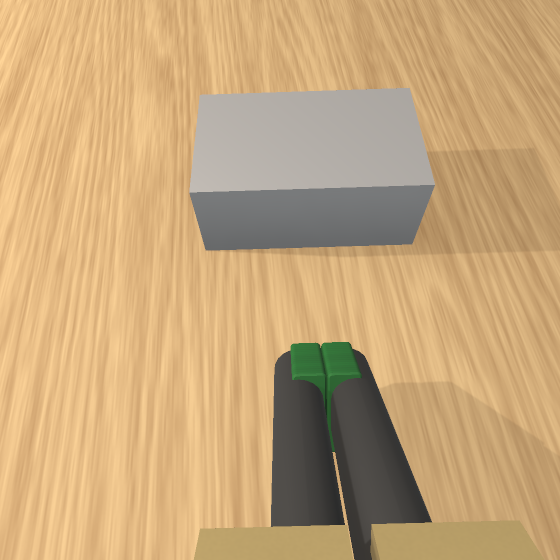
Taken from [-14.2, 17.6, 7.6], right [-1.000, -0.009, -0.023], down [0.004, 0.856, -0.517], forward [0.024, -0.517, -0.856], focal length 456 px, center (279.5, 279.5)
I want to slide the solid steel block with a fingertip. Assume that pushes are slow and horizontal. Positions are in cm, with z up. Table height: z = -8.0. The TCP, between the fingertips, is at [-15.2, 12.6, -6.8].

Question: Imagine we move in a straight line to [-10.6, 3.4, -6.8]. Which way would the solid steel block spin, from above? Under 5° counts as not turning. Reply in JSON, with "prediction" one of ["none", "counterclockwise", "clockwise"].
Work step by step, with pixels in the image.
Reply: The push goes from [320, 378] to [206, 170].
In the image, it goes mostly up.
The center of mass is at [306, 170]. Projected to the push's height, it's at [306, 179].
The push's line passes left of the center of mass.
Pushing up, left of the center of mass, turns it clockwise.
Answer: {"prediction": "clockwise"}
